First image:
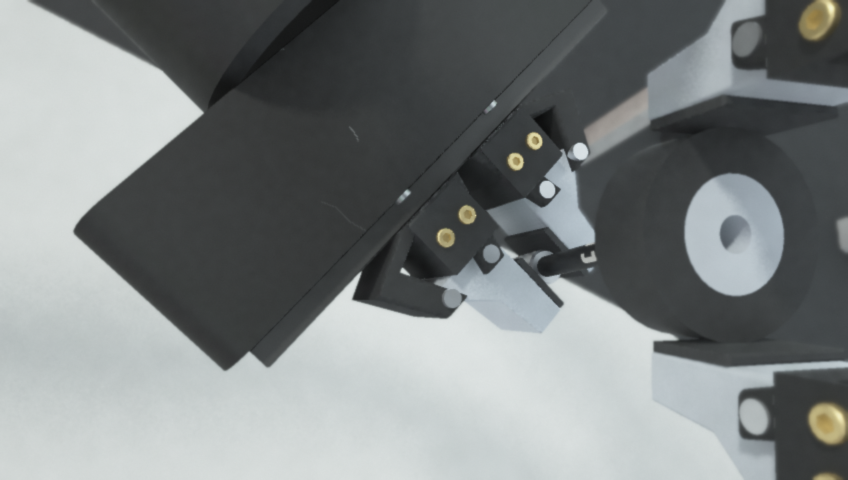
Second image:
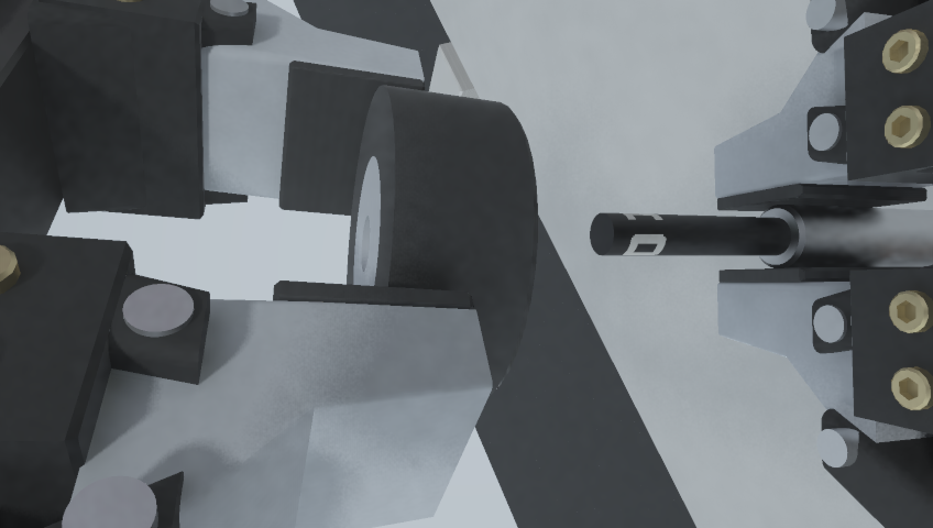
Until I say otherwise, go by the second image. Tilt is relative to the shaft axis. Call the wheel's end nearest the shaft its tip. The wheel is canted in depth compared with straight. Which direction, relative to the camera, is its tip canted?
Toward the camera
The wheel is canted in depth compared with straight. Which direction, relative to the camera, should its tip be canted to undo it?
Away from the camera
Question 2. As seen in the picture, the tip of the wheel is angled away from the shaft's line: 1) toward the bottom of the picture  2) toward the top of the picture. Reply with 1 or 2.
1
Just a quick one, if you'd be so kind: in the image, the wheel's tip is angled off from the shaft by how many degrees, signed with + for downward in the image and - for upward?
+4°
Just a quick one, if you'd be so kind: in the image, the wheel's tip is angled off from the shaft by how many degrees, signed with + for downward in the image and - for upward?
+4°
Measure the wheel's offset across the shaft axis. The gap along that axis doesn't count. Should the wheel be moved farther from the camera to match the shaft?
No
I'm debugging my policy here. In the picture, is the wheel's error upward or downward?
Downward
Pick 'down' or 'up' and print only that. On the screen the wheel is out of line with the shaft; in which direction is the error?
down
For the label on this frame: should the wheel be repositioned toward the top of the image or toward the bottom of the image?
Top
